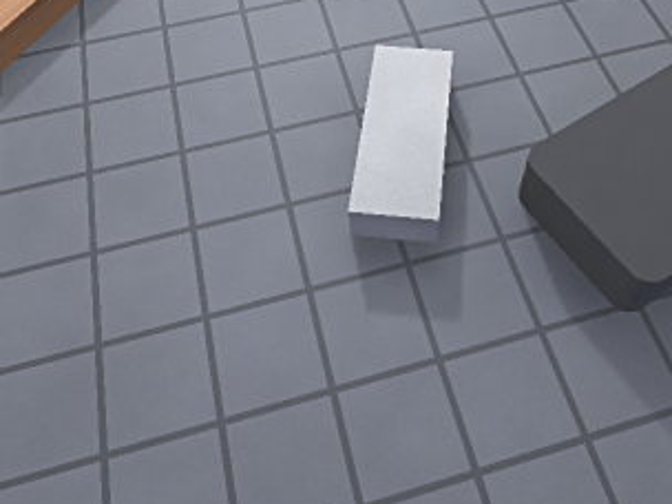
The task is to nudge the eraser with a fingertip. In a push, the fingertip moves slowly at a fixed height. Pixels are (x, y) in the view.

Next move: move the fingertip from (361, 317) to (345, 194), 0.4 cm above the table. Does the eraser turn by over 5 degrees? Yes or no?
Yes
